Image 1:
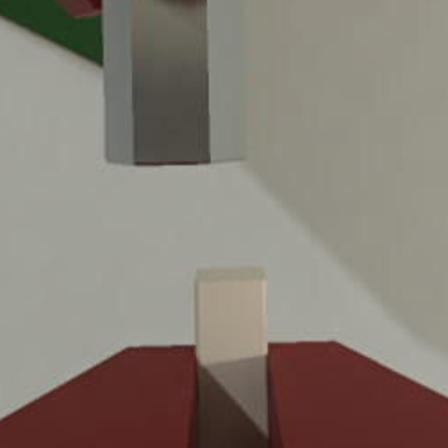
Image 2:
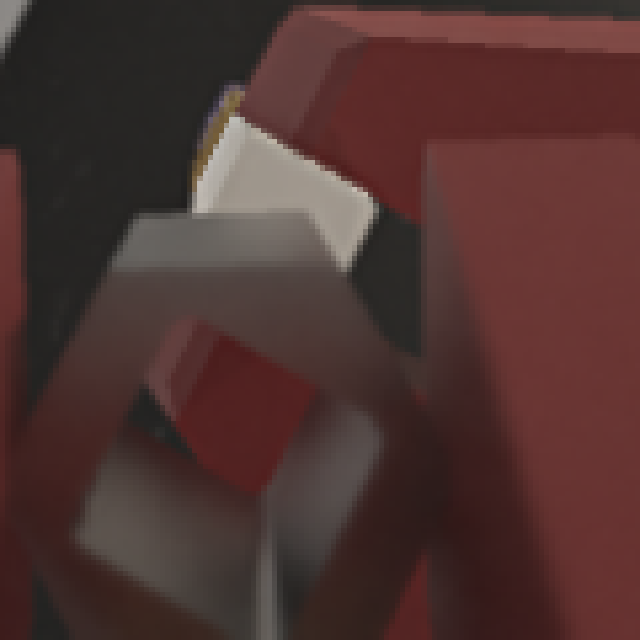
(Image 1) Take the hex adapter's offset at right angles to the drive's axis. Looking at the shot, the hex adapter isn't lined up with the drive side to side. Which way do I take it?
Right
